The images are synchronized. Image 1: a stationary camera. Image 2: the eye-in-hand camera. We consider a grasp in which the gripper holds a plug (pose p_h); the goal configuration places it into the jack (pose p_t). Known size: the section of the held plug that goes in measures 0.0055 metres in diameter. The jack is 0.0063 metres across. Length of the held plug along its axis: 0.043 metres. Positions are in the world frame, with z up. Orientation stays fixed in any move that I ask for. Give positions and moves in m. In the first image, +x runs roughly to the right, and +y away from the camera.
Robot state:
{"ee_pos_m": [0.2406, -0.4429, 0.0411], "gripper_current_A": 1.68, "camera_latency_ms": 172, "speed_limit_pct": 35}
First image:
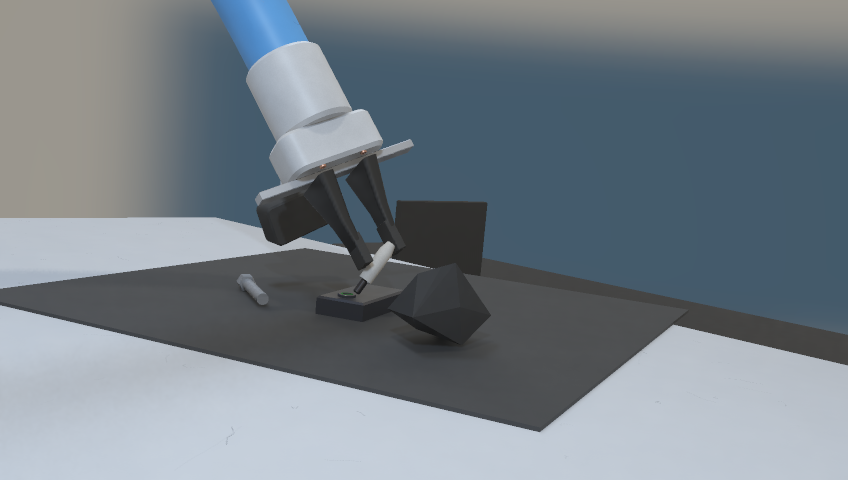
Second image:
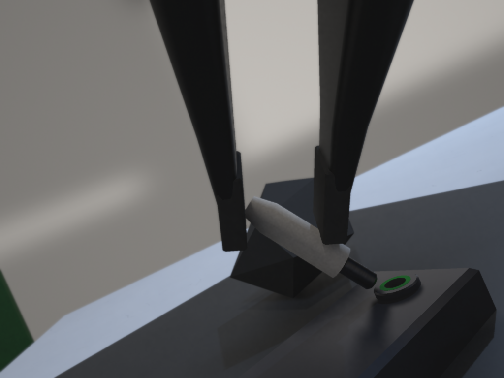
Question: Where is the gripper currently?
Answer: [0.2406, -0.4429, 0.0411]
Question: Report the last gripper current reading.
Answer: 1.68 A
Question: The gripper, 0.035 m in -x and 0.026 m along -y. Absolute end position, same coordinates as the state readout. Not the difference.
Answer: [0.2056, -0.4689, 0.0411]
